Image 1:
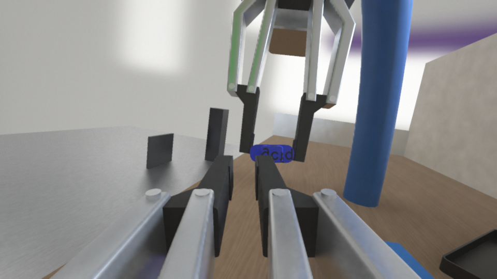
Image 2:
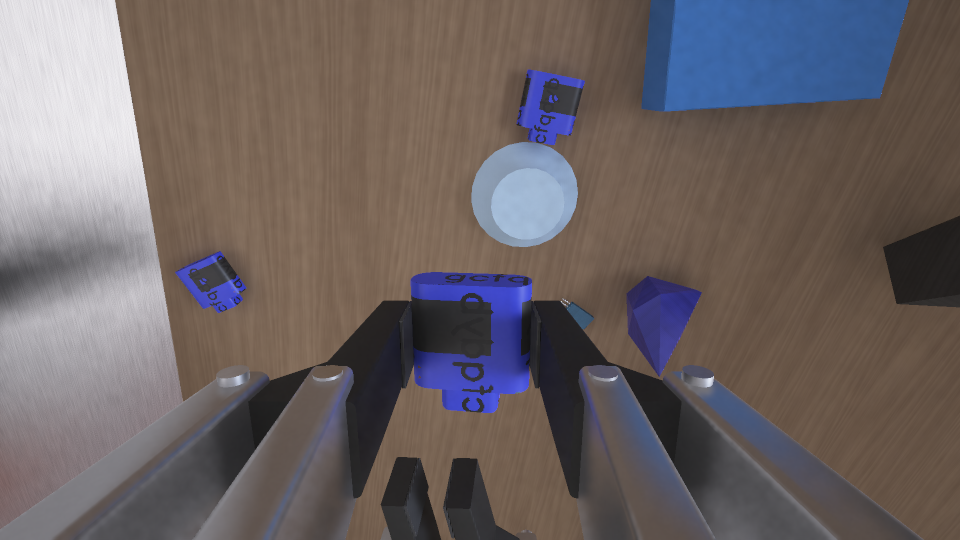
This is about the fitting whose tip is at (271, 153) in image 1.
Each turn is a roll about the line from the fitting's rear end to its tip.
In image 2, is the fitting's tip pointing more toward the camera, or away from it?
away
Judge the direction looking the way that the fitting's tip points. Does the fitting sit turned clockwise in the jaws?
yes
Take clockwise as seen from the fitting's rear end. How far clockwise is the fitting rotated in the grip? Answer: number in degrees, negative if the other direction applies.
8
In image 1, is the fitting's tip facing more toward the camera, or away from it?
toward
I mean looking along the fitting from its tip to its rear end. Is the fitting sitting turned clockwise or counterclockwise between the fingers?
counterclockwise
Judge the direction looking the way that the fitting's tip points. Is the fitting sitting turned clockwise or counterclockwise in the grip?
clockwise
